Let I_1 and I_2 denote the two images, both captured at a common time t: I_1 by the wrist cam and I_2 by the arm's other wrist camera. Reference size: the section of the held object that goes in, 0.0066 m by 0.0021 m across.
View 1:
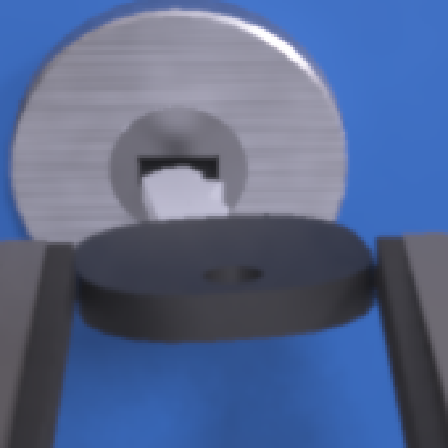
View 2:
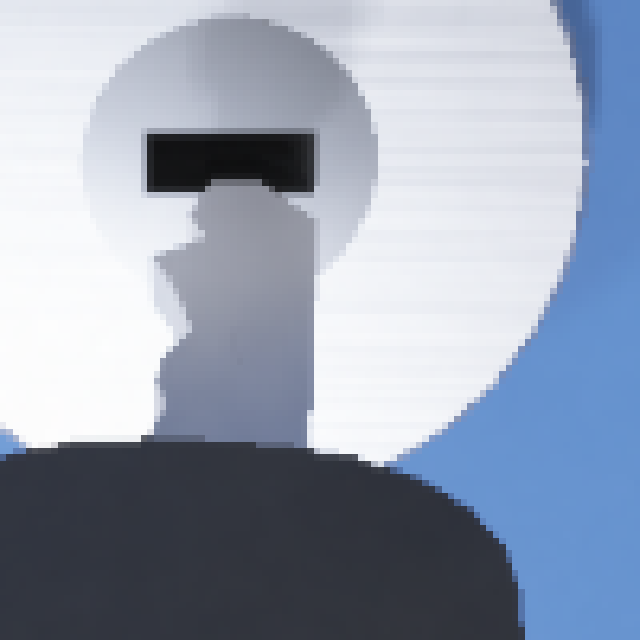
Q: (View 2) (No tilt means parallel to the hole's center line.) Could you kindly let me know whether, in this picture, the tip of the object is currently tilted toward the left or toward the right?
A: The tip is tilted toward the right.
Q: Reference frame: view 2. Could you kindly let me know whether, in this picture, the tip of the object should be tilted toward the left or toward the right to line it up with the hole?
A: The tip should be tilted toward the left.
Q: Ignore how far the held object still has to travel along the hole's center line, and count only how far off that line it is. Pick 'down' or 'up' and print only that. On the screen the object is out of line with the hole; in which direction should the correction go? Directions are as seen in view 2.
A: up
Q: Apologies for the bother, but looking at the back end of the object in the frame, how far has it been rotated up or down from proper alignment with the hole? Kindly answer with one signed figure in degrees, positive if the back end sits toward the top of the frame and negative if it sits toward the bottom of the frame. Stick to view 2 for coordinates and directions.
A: -14°
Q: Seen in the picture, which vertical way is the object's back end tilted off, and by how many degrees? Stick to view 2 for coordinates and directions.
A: Down, 14°
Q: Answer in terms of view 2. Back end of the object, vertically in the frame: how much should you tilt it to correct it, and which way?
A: 14°, up
